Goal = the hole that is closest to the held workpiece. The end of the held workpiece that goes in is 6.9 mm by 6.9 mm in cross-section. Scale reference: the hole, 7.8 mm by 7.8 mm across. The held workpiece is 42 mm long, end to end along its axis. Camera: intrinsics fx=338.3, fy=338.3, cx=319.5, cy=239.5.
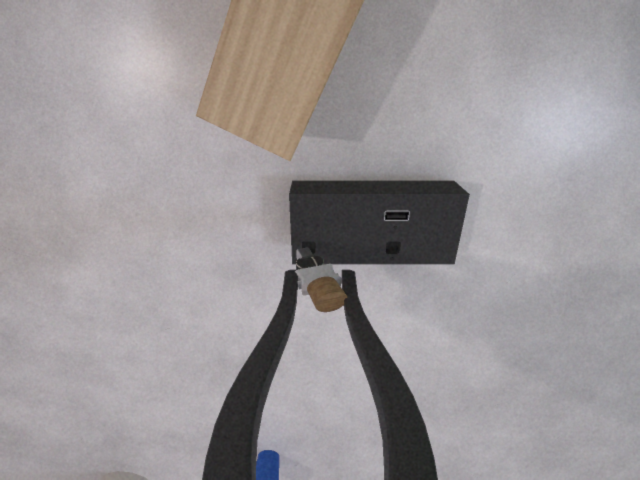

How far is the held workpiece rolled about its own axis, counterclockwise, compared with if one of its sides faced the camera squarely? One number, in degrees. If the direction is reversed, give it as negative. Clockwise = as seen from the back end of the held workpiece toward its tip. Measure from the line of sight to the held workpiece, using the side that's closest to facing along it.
-24.7
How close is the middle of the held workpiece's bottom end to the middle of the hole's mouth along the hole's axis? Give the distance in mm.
10.8 mm
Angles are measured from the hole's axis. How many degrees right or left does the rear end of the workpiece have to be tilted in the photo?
19.3° left.
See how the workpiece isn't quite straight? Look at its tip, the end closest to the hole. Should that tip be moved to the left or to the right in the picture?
Right
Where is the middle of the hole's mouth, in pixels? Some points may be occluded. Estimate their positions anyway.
(308, 247)
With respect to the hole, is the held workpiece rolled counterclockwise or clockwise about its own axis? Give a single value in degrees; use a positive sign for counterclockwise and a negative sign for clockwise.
0.0
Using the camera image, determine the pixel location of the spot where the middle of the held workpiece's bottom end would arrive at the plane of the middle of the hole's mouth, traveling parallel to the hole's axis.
(303, 243)
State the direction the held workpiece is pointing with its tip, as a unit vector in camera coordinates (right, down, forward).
[-0.33, -0.45, 0.83]
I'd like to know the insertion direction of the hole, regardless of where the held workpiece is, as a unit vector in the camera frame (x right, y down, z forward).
[0.00, -0.46, 0.89]
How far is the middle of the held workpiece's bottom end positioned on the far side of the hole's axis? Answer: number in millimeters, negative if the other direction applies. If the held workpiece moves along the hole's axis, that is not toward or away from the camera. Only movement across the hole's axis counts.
-2.3
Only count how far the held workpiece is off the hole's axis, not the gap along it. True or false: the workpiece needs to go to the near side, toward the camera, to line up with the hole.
False
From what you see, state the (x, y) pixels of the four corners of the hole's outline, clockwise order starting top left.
(301, 241), (315, 241), (315, 254), (301, 254)
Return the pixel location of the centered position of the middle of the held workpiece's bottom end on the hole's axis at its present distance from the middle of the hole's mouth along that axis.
(307, 257)
